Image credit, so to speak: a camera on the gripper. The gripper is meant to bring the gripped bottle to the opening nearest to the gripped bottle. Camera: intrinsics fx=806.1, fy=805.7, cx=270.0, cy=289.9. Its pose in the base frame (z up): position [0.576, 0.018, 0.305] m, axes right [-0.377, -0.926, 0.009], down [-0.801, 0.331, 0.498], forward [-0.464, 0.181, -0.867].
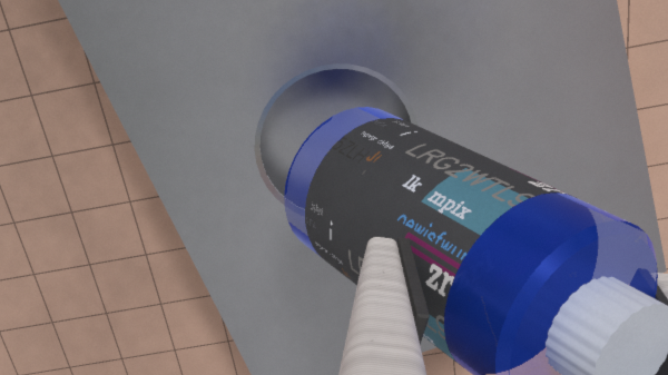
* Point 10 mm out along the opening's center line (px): [339, 156]
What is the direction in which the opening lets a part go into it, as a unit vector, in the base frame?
[0.00, 0.00, -1.00]
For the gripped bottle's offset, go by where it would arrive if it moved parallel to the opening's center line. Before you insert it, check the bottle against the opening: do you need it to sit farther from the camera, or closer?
Farther
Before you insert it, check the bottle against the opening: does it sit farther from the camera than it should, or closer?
Closer
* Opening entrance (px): [336, 146]
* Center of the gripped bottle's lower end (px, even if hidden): [347, 181]
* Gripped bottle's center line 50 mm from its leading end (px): [461, 249]
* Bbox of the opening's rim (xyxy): [260, 69, 413, 216]
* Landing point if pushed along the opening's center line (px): [335, 129]
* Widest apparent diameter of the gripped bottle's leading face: 141 px
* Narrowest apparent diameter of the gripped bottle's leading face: 107 px
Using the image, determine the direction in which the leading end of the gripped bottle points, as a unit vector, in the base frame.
[0.17, 0.43, -0.89]
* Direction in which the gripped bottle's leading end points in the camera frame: [-0.47, -0.43, 0.77]
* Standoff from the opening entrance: 46 mm
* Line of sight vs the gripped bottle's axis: 40 deg
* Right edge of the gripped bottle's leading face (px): [403, 151]
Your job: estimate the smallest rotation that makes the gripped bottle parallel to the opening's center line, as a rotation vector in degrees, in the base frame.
[-26, 10, 0]
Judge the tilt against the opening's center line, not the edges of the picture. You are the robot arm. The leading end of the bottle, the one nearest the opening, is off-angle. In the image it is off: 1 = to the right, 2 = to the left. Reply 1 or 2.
2
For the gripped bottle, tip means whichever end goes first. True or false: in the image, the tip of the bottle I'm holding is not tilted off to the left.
False
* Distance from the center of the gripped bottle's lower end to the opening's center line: 6 mm
